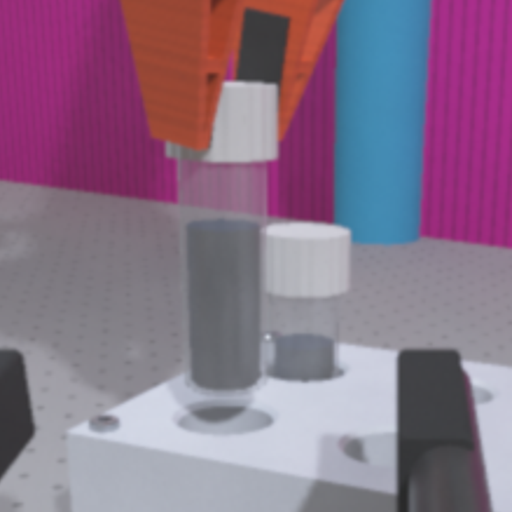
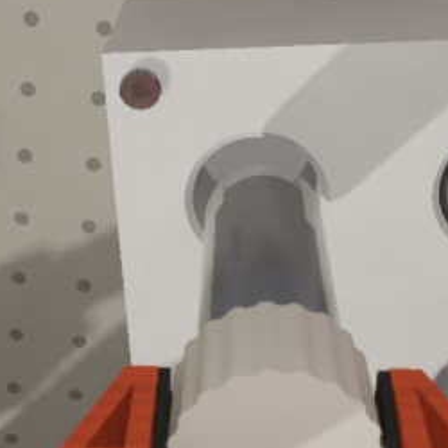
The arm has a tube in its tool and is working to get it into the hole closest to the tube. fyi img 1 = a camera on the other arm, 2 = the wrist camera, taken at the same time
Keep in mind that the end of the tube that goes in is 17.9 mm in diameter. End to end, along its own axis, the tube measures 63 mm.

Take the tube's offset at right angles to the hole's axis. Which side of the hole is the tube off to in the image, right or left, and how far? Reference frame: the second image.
Right, 0.9 mm
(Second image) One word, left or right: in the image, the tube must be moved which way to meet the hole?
left
